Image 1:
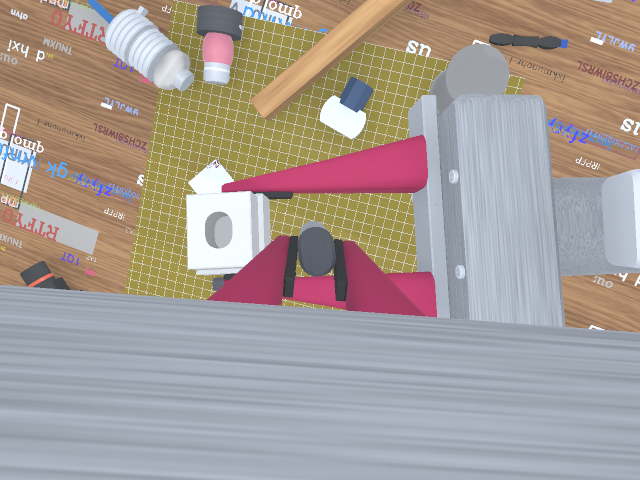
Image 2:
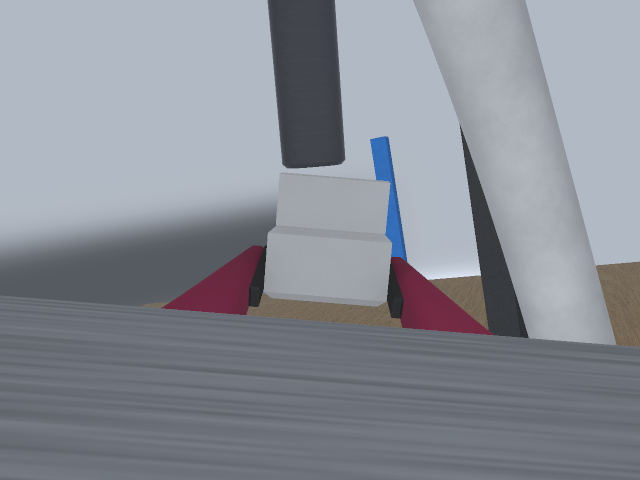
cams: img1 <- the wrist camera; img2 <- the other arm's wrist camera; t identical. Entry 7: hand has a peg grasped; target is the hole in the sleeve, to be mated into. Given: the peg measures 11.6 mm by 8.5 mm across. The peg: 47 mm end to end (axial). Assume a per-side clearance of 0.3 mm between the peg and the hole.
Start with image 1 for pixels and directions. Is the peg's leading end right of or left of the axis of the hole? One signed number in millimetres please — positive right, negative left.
+31.4
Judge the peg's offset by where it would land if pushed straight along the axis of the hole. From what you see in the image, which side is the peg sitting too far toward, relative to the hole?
The right
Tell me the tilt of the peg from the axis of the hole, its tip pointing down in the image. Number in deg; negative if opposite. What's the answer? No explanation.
-8.8
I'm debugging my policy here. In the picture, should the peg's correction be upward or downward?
Upward
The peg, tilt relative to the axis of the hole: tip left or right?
Left
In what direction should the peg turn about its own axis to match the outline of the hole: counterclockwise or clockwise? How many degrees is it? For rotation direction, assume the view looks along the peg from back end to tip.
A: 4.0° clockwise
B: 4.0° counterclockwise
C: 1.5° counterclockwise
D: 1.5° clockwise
A
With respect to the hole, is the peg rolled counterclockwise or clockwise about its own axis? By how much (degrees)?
Counterclockwise, 4.0°
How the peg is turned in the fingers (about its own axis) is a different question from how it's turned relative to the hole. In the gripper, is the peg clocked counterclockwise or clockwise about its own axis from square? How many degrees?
Counterclockwise, 11.4°
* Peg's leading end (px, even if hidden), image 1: x=313, y=238
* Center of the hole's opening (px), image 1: x=218, y=229
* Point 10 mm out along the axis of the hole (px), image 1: x=209, y=226
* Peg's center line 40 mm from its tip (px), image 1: x=316, y=249
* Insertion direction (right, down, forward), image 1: [0.08, 0.09, 0.99]
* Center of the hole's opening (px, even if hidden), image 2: x=333, y=177
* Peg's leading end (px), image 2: x=314, y=166
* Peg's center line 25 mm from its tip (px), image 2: x=302, y=20
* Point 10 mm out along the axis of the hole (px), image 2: x=337, y=136
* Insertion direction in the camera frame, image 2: [-0.08, 0.99, 0.10]
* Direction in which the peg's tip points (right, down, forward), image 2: [0.08, 0.98, 0.20]
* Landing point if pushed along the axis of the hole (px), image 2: x=313, y=171
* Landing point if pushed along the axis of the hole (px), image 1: x=314, y=238
